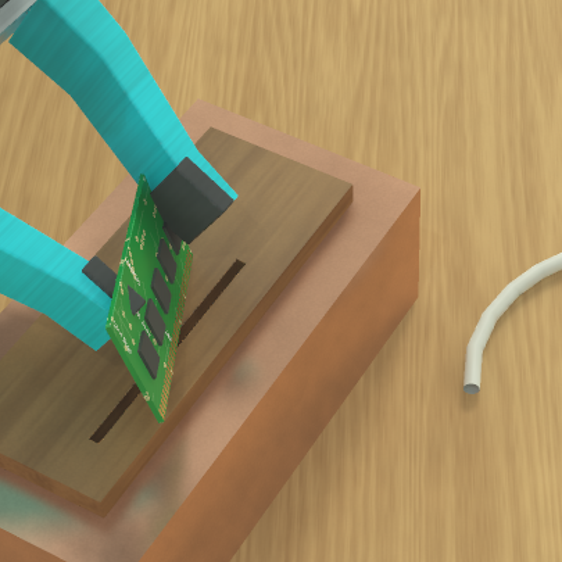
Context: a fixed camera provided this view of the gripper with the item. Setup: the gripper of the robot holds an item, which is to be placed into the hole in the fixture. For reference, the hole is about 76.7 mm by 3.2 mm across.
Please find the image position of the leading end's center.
[177, 334]

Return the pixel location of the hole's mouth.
[170, 347]

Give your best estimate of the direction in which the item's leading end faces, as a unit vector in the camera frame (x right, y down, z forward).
[0.30, 0.75, 0.59]

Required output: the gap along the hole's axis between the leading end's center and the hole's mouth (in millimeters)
7.7 mm

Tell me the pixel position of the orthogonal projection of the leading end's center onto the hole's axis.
[168, 330]

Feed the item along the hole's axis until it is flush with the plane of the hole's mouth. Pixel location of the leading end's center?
[179, 351]

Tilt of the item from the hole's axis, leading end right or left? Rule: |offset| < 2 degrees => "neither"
right

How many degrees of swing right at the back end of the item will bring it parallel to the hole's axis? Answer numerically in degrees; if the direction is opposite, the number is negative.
+15.8

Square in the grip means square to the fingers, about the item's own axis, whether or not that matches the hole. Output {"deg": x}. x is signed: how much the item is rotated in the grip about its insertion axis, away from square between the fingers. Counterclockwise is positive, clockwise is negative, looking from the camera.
{"deg": 30.1}

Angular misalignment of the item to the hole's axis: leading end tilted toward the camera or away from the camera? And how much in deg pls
toward, 15.0 degrees

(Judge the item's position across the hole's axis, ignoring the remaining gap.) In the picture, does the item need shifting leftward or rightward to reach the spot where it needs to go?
It needs shifting leftward.

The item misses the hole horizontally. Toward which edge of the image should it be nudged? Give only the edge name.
left

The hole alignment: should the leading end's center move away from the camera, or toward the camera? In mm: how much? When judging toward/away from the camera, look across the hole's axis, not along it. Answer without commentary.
away, 2.0 mm

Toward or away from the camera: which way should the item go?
Away from the camera

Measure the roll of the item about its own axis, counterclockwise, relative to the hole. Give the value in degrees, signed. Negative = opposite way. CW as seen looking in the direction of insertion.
+30.1

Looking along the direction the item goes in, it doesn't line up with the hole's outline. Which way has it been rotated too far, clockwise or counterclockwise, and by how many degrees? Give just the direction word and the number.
counterclockwise 30.1
